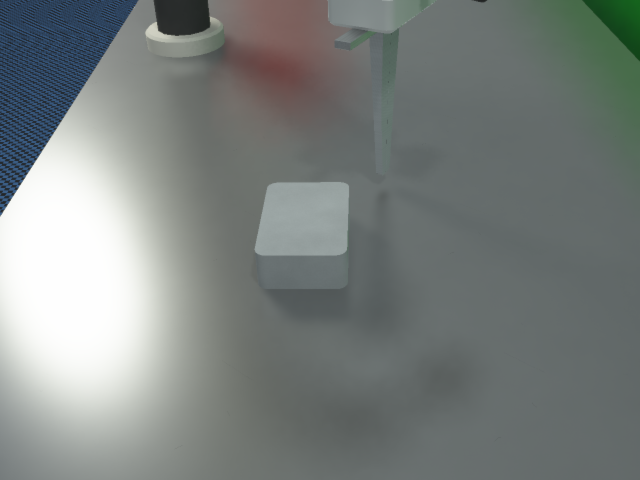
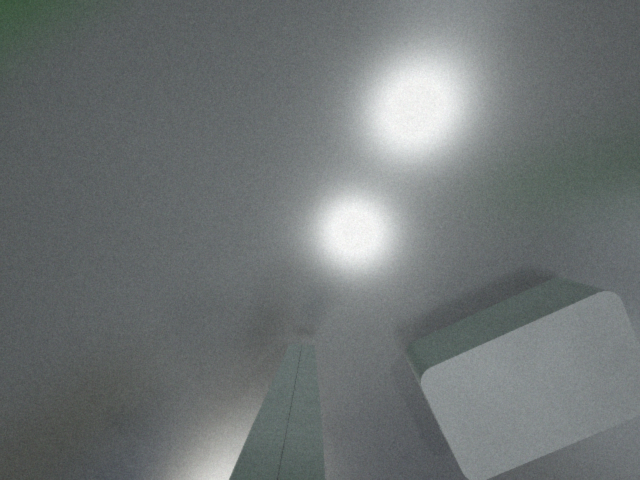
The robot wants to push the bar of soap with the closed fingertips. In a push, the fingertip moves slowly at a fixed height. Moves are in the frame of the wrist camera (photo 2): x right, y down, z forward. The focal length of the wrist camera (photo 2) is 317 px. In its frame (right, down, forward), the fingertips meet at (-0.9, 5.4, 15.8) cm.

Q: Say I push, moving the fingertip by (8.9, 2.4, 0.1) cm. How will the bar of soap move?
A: It slides, and turns counterclockwise by about 15° (seen from above).
